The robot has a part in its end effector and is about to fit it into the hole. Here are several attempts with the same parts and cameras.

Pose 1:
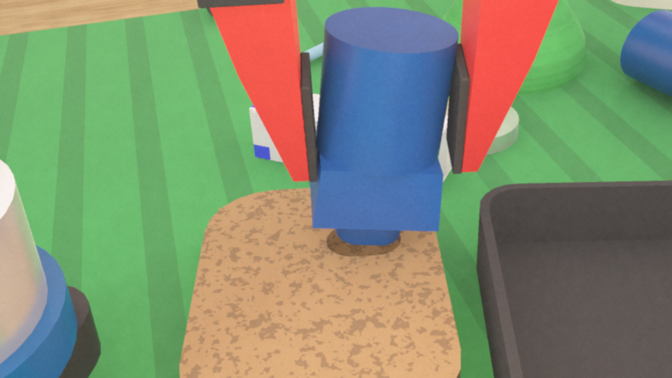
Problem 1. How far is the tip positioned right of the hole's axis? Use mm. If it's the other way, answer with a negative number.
1
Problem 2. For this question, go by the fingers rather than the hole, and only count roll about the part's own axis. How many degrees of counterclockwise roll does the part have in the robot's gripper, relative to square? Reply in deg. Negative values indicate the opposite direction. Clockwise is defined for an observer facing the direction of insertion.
2.0
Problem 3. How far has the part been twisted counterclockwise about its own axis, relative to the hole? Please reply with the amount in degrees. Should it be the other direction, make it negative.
2.0
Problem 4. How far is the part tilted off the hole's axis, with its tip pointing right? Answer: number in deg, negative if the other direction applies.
-7.3
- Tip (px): [367, 232]

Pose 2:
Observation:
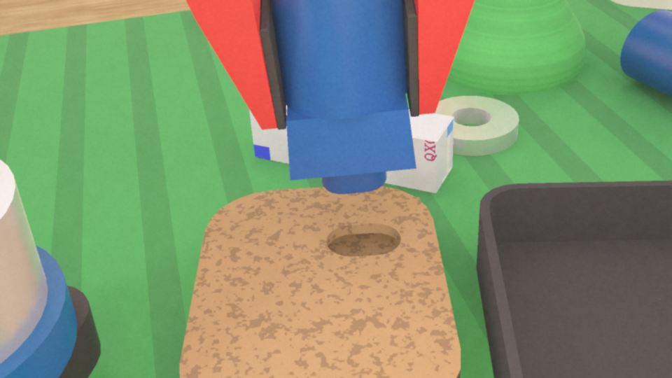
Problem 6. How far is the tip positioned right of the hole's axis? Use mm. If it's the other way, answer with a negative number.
-2
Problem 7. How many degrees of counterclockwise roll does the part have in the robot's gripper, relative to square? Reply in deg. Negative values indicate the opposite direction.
0.0
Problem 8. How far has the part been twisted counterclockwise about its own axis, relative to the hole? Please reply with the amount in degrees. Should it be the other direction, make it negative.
0.0
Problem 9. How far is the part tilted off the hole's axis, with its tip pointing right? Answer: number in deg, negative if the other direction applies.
2.6
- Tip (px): [354, 181]

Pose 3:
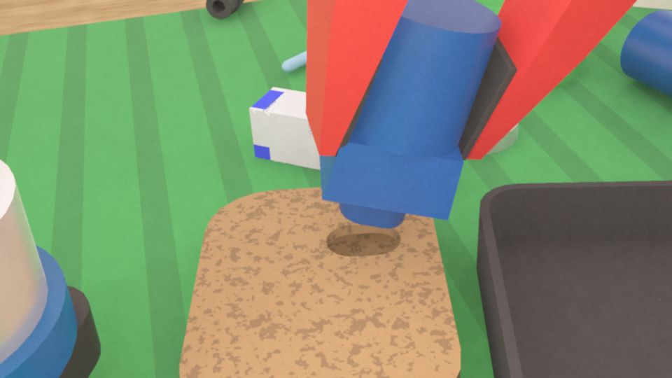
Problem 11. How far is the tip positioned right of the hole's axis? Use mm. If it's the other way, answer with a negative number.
2
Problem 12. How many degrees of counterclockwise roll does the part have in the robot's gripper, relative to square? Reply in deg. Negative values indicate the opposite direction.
-15.4
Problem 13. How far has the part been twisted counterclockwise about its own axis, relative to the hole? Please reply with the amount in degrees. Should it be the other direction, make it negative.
1.5
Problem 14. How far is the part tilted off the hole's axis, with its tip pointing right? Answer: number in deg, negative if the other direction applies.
-15.9
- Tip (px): [370, 213]

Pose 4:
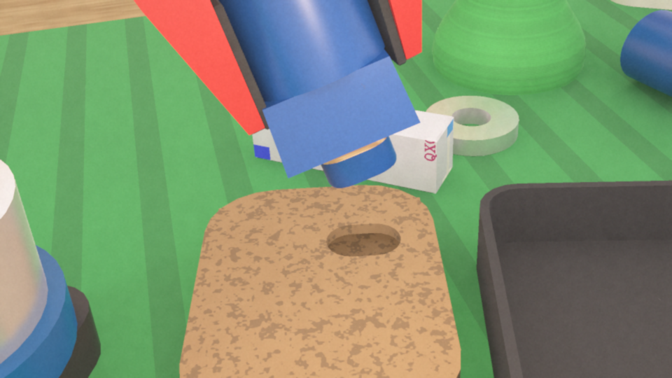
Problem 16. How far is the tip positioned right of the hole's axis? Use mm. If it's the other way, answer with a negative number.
1
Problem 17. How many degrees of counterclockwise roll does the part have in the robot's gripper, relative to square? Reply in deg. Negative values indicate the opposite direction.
-10.4
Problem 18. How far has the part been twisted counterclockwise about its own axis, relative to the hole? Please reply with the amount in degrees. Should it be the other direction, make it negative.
6.9
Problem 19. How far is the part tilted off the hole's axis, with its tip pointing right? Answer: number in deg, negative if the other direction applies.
19.3
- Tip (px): [363, 171]

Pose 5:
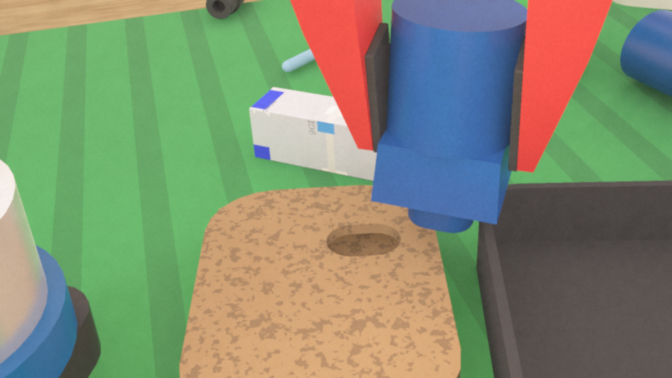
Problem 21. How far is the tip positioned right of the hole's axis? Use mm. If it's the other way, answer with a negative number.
21
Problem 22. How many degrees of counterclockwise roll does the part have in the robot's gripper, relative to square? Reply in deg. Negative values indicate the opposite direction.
0.0
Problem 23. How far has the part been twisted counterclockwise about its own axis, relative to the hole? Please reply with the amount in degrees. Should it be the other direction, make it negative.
-19.5
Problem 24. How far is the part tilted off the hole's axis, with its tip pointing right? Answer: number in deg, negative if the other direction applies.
-3.2
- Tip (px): [440, 218]

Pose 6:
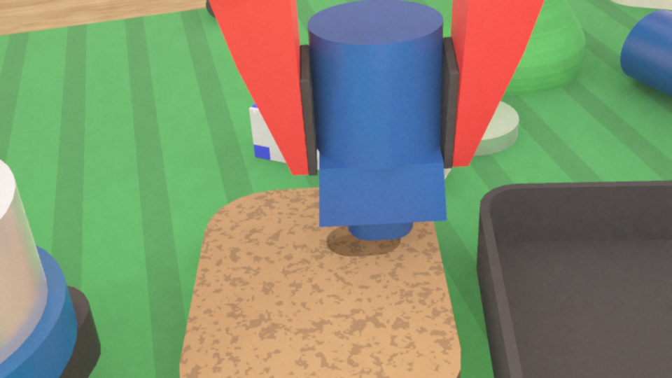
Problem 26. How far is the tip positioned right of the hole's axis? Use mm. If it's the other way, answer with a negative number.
5
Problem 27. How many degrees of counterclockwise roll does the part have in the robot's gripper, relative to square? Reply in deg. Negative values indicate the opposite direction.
0.0
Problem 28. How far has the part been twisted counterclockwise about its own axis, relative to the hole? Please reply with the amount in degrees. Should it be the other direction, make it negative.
-0.3
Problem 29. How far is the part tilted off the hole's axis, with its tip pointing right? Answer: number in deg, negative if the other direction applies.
0.0
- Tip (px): [380, 227]

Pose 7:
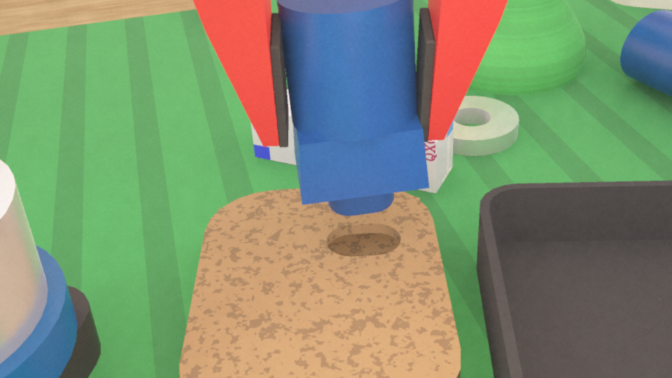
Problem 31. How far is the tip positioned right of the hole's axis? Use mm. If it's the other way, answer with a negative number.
0
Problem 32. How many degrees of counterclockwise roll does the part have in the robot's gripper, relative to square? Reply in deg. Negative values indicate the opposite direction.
5.3
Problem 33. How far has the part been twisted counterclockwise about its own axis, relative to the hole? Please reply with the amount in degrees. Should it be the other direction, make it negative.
5.3
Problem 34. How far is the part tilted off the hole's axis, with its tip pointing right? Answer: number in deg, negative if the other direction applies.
1.8
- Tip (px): [361, 202]
